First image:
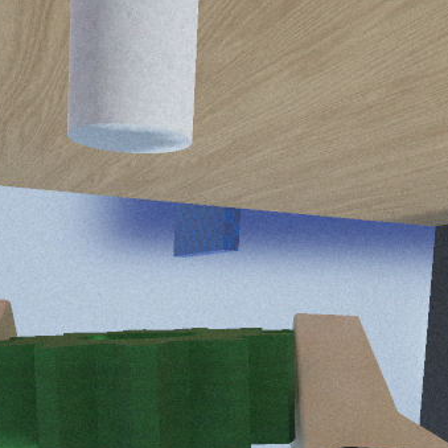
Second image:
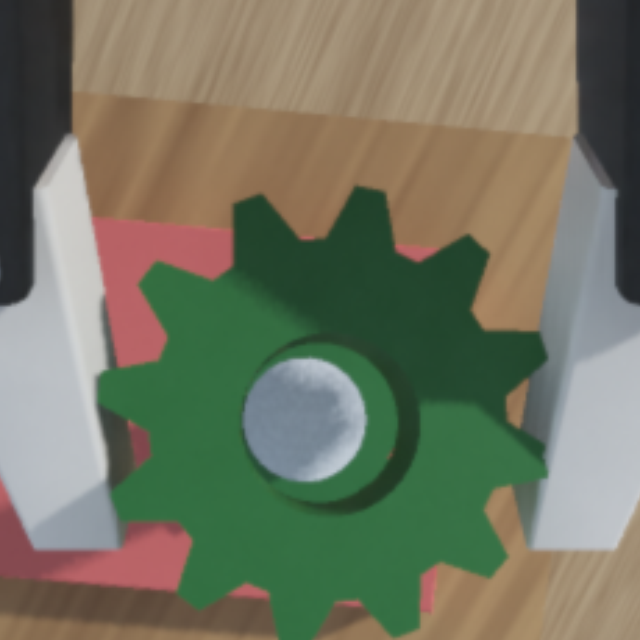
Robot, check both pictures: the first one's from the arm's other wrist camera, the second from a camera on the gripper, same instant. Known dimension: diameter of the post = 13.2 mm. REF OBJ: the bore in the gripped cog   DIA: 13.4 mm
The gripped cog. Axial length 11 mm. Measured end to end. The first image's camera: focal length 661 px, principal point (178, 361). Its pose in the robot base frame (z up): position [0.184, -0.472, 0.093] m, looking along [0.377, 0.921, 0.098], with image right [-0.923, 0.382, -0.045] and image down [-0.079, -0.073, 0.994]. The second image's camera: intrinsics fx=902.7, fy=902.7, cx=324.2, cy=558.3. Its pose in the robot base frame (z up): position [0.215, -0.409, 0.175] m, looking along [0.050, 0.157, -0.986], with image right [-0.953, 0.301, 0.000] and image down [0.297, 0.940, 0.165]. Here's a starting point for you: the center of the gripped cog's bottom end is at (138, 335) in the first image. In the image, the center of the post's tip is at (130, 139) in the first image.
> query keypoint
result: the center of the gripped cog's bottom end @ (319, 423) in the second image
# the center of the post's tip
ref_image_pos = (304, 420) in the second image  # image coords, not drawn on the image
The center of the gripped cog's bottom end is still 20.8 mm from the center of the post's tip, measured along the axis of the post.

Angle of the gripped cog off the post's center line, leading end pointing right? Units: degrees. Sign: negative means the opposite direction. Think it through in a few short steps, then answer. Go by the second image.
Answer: Leading end at (319, 423)
10 mm back along its center line: (329, 426)
If it were straight, that would be at (318, 426)
The difference has a component of 10.8 px right
At about 13.44 px/mm, that's 10.8 / 13.44 = 0.8 mm
Its tail end leans asin(0.8 / 10) = 5° that way, so its leading end points left
Answer: -5
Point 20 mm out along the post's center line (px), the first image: (123, 327)
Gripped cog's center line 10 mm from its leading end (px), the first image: (142, 426)
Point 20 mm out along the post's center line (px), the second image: (299, 423)
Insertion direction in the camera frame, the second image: [0.00, -0.17, 0.99]
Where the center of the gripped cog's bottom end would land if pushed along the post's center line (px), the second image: (320, 420)
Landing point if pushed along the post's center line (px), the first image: (146, 140)
